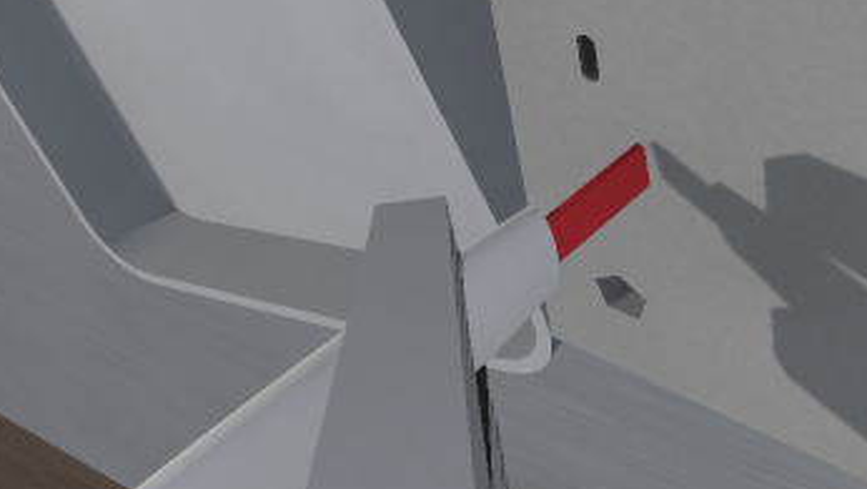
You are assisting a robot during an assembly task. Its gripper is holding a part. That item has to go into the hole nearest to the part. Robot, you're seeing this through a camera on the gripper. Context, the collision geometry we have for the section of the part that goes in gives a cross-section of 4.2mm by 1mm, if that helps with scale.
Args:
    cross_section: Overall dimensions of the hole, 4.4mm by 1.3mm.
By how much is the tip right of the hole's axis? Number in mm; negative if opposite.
8.7
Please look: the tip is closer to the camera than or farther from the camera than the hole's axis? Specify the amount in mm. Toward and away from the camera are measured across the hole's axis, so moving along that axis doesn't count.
4.6 mm farther
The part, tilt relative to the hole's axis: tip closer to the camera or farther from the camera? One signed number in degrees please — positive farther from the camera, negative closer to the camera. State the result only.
3
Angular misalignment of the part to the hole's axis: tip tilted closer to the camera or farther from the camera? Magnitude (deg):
3° farther
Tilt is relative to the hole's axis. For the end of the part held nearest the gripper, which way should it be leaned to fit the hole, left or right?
right
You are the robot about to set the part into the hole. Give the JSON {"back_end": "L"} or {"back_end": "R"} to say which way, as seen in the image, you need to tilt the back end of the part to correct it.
{"back_end": "R"}
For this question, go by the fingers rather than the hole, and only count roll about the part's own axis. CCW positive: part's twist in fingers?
+9°
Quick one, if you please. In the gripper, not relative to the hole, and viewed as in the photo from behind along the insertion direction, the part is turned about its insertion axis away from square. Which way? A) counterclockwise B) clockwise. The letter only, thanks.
A
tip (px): (642,164)
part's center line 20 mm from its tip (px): (479,300)
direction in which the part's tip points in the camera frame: [0.70, -0.37, 0.61]
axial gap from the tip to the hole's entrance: 1.5 mm
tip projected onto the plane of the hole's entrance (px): (651,153)
